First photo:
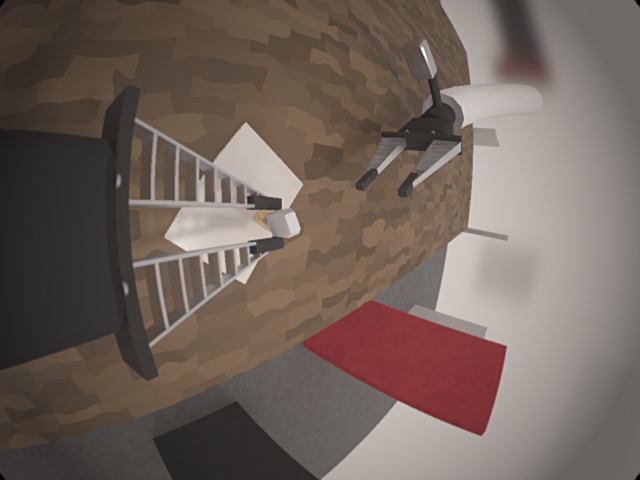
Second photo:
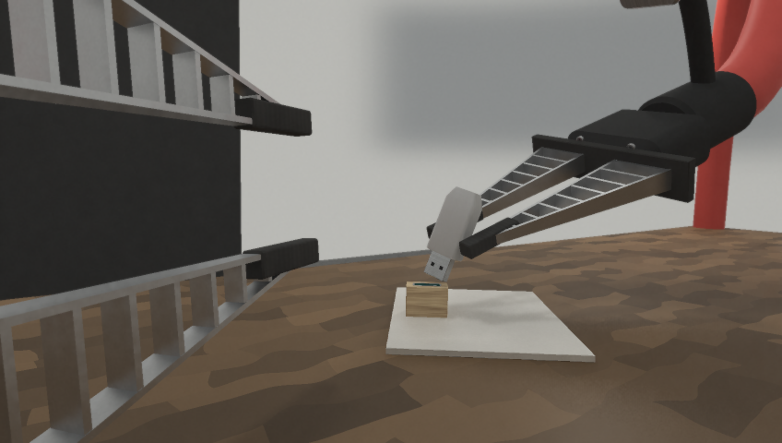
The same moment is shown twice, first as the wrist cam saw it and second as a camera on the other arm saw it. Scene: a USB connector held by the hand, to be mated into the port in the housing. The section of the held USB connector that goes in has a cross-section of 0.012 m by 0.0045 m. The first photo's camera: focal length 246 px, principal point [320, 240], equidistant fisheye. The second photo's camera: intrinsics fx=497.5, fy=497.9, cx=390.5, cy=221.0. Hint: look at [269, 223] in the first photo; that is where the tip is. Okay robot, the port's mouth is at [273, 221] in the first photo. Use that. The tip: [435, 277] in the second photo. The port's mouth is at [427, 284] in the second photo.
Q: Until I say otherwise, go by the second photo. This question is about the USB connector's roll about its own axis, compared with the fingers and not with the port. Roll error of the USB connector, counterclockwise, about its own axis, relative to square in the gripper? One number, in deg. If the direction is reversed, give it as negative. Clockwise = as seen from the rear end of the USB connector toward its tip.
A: 18

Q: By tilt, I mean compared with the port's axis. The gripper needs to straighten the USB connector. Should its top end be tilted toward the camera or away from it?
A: toward

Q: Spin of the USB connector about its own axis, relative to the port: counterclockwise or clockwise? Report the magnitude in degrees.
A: clockwise, 36 deg

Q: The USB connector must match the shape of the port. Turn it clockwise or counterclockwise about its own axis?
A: counterclockwise

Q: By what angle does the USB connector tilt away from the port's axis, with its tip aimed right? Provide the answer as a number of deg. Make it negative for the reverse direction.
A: -20

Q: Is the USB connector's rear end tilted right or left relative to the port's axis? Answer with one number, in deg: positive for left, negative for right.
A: -20

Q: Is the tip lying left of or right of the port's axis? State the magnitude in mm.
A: right, 3.9 mm

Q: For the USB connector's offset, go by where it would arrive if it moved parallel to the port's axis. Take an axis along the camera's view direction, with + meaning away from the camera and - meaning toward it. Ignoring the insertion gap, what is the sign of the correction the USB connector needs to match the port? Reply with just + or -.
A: -

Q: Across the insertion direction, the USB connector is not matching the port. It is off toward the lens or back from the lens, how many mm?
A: Back from the lens, 4.6 mm.
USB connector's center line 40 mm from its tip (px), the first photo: [289, 222]
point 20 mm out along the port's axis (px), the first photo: [289, 224]
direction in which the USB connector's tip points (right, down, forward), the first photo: [-0.49, -0.04, 0.87]
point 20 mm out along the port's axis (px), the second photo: [428, 244]
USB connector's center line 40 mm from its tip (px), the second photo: [464, 201]
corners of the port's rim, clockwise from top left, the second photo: [414, 283], [439, 283], [439, 286], [414, 285]
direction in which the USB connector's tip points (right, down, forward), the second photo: [-0.36, 0.93, 0.07]
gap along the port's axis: 3.0 mm
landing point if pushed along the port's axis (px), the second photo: [434, 282]
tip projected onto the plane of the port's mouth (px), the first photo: [267, 223]
